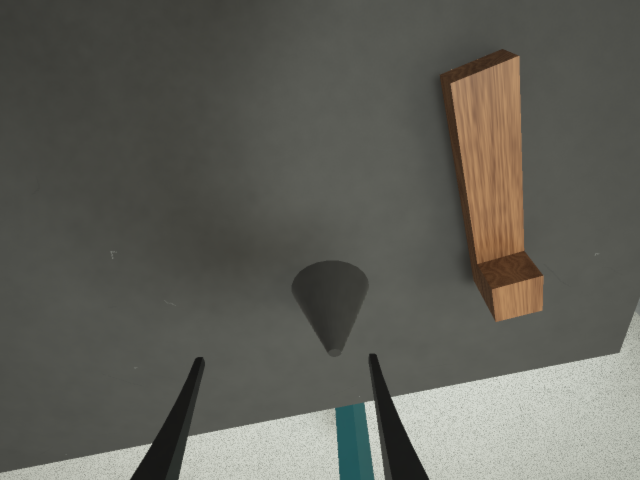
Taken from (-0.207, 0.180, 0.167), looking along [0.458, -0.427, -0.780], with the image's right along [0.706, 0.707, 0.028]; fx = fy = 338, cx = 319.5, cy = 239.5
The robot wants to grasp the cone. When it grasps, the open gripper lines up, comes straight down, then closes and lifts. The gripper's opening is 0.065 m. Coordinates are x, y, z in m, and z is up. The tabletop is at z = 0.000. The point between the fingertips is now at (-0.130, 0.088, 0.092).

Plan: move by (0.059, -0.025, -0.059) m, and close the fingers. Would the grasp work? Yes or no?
Yes

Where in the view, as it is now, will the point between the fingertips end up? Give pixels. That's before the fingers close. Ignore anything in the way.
(333, 327)

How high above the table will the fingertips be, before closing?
0.033 m

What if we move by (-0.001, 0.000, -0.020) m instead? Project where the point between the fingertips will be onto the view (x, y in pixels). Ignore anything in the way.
(286, 315)

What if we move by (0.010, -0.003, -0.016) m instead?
(300, 337)

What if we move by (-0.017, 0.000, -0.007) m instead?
(254, 326)

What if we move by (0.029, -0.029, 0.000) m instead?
(293, 407)
